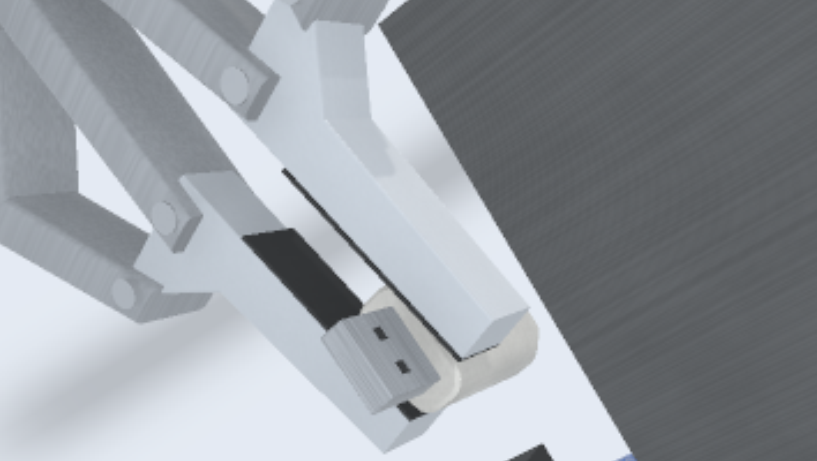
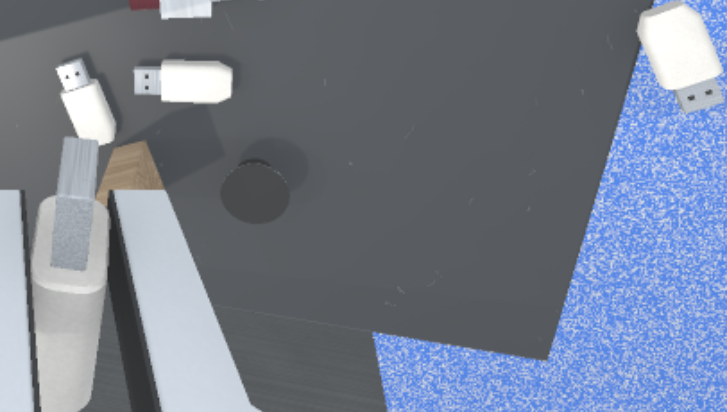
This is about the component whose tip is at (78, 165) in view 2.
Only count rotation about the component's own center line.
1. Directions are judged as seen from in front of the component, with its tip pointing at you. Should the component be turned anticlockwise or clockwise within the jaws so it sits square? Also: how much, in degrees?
9.6 deg anticlockwise
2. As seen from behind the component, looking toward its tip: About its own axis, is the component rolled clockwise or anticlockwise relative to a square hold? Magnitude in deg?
9.6 deg anticlockwise
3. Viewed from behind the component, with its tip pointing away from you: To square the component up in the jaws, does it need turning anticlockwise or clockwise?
clockwise
